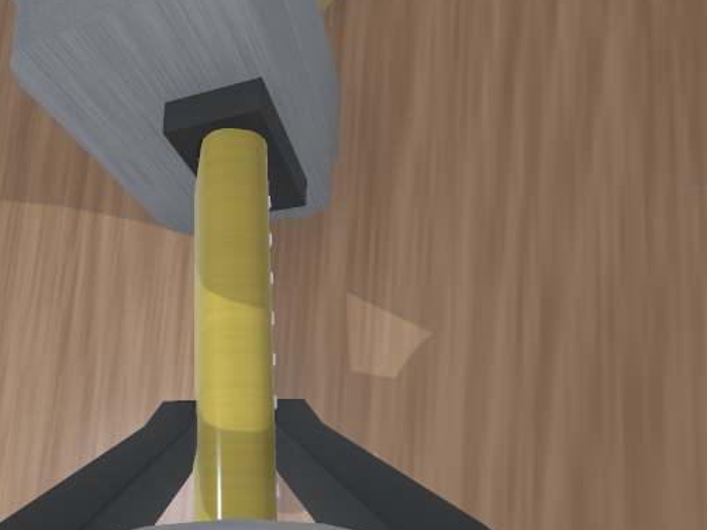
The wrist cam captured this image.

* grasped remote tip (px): (228,172)
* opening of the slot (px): (241,173)
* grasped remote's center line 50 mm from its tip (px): (230,321)
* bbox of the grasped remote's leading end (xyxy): [194, 127, 266, 207]
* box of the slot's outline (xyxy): [196, 131, 282, 206]
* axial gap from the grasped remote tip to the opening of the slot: 3.0 mm
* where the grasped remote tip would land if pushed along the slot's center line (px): (228,163)
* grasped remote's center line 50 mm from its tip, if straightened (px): (220,322)
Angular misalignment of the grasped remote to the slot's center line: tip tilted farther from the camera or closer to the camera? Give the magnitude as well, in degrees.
farther, 1°
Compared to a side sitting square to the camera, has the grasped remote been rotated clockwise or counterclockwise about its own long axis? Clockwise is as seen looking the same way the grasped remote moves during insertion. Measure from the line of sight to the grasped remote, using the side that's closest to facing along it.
clockwise
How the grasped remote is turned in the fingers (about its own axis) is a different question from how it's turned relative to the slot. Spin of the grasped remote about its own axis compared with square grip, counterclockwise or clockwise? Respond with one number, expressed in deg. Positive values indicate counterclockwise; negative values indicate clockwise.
-9
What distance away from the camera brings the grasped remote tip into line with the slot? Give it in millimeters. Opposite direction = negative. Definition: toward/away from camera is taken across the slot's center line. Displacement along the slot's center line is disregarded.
4.6
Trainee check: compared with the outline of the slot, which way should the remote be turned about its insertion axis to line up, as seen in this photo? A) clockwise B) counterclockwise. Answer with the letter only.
B
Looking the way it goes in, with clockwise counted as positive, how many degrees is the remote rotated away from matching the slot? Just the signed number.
+31
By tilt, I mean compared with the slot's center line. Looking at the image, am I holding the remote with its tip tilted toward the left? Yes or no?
Yes
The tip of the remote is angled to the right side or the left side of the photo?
It is angled to the left side.
